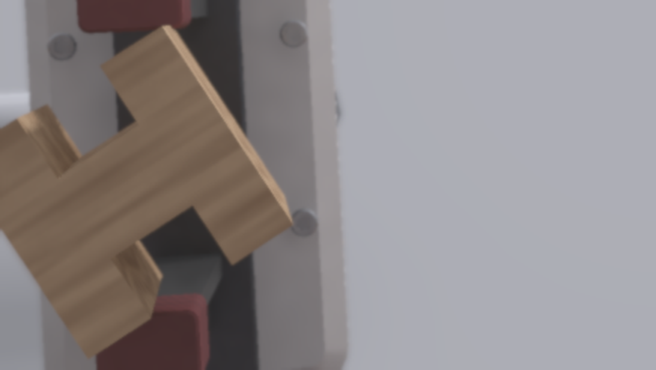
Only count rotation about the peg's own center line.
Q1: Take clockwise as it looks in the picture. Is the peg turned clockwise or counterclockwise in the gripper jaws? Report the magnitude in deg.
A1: 30° counterclockwise
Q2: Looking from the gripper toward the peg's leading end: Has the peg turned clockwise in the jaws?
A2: Yes
